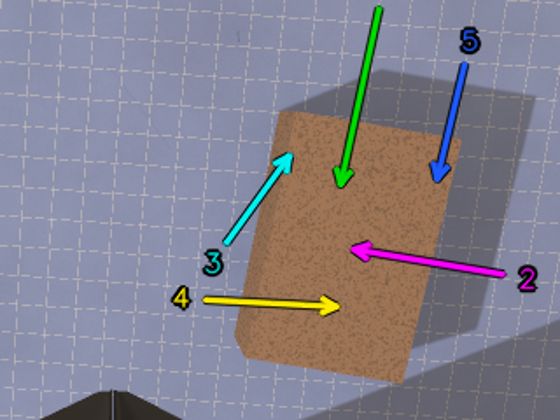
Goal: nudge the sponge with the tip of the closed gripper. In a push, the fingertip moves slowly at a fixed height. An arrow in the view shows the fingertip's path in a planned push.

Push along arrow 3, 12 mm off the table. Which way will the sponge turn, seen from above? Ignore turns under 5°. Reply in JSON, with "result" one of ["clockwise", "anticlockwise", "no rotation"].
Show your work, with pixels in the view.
The push goes from (226, 242) to (289, 156).
In the view, it goes mostly up.
The center of mass is at (339, 244).
The push's line passes left of the center of mass.
Pushing up, left of the center of mass, turns it clockwise.
Answer: {"result": "clockwise"}
